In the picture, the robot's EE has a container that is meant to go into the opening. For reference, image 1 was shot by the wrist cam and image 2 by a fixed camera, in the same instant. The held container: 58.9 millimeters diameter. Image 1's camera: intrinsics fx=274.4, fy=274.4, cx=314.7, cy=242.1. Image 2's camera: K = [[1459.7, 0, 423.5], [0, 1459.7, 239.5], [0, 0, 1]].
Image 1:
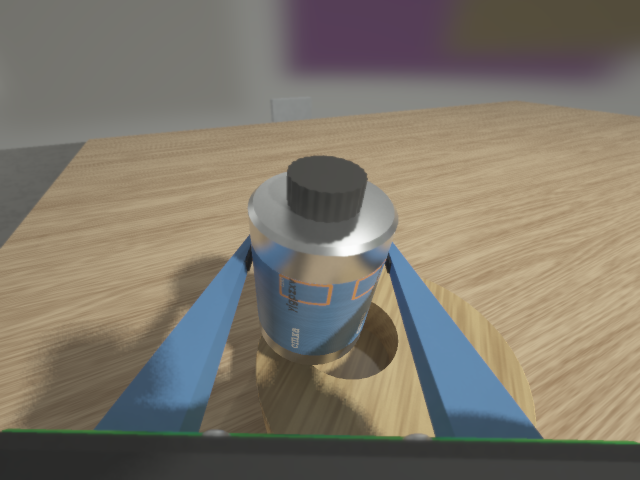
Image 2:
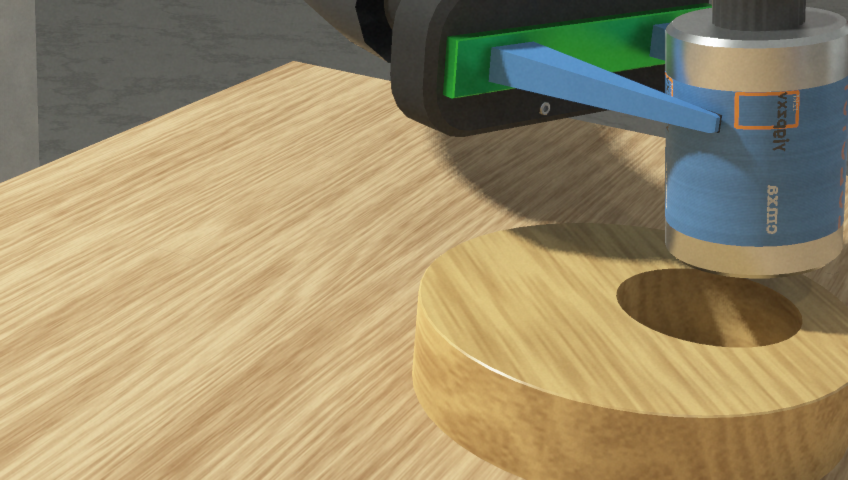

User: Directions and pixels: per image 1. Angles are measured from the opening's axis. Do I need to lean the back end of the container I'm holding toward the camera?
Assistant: No.
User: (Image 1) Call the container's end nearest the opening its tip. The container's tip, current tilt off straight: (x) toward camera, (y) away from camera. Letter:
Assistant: y
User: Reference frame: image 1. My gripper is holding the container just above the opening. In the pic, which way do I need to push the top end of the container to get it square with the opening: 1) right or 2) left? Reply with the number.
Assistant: 2
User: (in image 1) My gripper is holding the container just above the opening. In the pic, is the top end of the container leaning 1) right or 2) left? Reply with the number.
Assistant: 1
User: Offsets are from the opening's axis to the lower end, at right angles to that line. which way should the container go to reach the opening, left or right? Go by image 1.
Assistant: right
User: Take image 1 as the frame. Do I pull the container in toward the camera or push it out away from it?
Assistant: Push it out away from the camera, 3.8 mm.
